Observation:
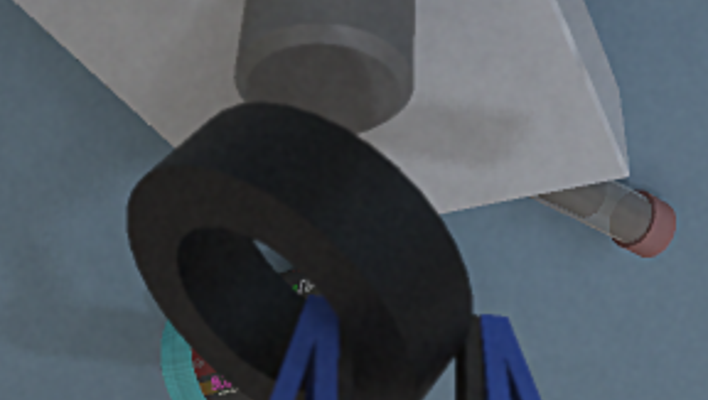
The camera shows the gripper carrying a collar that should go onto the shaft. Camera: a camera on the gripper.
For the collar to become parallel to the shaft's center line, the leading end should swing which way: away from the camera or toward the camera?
Toward
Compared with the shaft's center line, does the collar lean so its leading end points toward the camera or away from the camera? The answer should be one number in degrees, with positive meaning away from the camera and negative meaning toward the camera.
12
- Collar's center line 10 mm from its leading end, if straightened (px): [320, 327]
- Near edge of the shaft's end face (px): [326, 43]
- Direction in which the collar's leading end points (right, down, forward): [0.52, -0.65, 0.55]
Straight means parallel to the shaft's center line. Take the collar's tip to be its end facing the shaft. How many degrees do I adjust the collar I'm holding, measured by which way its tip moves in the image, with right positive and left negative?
-32°
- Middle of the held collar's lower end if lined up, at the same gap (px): [312, 246]
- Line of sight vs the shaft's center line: 52°
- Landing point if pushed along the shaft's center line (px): [334, 92]
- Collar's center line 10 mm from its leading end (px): [271, 303]
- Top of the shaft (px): [323, 93]
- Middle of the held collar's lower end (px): [324, 245]
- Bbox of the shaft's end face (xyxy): [246, 43, 400, 137]
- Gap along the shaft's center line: 21.6 mm
